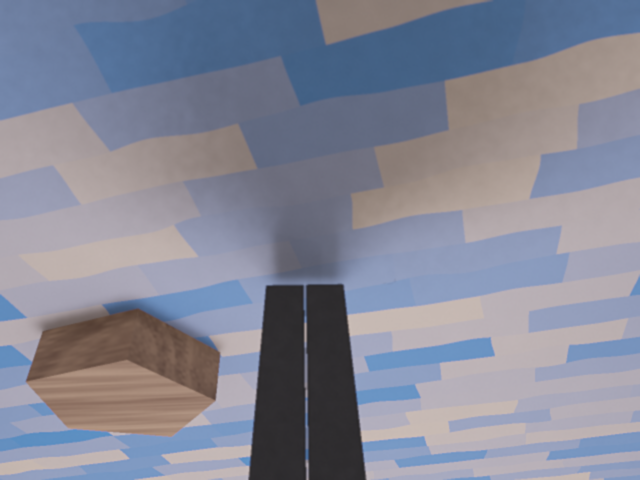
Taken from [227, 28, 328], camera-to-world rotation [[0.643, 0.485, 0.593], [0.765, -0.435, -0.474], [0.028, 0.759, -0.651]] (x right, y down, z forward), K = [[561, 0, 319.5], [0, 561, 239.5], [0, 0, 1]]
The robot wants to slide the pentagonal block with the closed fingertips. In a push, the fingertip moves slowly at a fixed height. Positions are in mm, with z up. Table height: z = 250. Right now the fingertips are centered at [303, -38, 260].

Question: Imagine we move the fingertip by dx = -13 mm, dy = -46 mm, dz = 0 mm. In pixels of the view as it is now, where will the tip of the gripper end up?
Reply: [126, 356]

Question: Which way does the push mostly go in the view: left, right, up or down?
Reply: left

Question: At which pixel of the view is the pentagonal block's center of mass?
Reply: [128, 379]

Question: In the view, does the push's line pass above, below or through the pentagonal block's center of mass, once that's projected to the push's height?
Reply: Above it

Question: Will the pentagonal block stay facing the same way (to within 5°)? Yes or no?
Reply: No

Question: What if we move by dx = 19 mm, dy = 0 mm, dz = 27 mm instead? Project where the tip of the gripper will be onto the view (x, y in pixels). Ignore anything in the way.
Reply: [368, 457]

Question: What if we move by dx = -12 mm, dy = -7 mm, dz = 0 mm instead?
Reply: [241, 295]

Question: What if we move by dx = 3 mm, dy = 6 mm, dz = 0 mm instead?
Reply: [332, 301]

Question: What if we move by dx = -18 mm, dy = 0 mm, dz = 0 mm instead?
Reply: [244, 268]

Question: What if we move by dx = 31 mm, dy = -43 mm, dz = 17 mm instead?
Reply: [260, 470]
